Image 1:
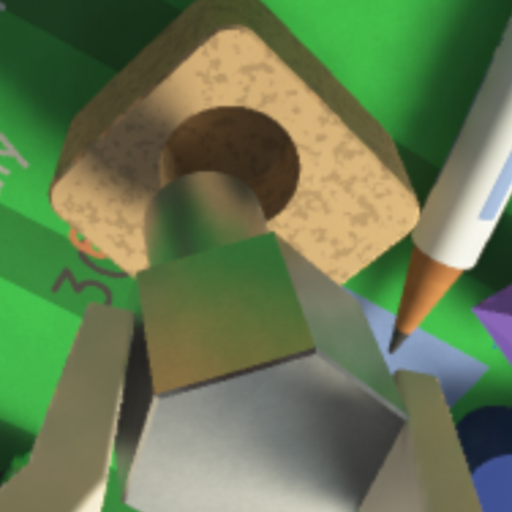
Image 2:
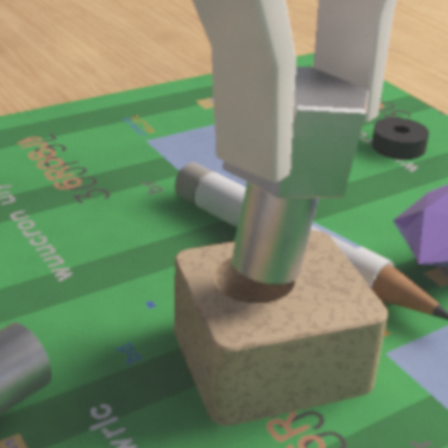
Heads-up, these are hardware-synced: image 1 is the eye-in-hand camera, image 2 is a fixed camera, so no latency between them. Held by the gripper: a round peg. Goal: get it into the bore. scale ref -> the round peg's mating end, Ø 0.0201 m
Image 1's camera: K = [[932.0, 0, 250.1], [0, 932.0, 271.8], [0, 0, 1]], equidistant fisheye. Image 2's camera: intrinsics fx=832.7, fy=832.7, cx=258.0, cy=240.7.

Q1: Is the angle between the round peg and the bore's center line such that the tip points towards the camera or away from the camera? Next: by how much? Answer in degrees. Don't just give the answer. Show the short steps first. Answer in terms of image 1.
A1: Tip at (202, 223)
50 mm back along its center line: (260, 444)
If it were straight, that would be at (200, 427)
The difference has a component of 21.7 px away from the camera
At about 5.95 px/mm, that's 21.7 / 5.95 = 3.6 mm
Its rear end leans asin(3.6 / 50) = 4° that way, so its tip points towards the camera
Final answer: 4° towards
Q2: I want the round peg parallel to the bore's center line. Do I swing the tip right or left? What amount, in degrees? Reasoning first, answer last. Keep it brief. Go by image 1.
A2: Tip at (202, 223)
50 mm back along its center line: (260, 444)
If it were straight, that would be at (200, 427)
The difference has a component of 60.3 px right
At about 8.12 px/mm, that's 60.3 / 8.12 = 7.4 mm
Its rear end leans asin(7.4 / 50) = 9° that way, so its tip points left
Final answer: 9° right
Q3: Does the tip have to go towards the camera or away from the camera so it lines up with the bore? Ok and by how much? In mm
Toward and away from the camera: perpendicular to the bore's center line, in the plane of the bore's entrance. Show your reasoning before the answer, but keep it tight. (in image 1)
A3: Image 1: tip at (202, 223), bore at (229, 171)
Image 2: tip at (266, 264), bore at (254, 277)
Let g be the gap along the axis, d the offset away from image 1's camera, and s the offset to the right in image 1
s ≈ -4.7 mm
In image 1 it looks 8.6 mm out along the axis: 0.44 g + 0.9 d + 0.03 s = 8.6
In image 2 it looks 3.9 mm out along the axis: 0.8 g - 0.22 d + 0.56 s = 3.9
Solving: g = 9.6 mm, d = 5.0 mm
Final answer: 5.0 mm towards
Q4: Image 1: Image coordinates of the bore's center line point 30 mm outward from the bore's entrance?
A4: (233, 263)
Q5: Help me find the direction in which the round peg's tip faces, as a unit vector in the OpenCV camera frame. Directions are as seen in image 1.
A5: [-0.18, -0.59, 0.79]
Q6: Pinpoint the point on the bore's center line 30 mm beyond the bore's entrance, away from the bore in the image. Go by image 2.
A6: (260, 190)
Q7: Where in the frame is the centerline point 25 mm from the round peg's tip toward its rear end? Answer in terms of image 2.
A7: (283, 185)
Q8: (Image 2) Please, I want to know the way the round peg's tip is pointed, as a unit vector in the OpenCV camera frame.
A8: [-0.19, 0.87, 0.46]
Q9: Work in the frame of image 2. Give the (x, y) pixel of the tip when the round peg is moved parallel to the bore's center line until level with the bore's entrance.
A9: (263, 291)
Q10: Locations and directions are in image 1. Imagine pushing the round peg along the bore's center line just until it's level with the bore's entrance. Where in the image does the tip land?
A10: (203, 197)
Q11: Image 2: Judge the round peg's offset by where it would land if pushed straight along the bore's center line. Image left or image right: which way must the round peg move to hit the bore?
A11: Image left
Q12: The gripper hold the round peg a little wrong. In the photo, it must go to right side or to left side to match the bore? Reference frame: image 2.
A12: Left side
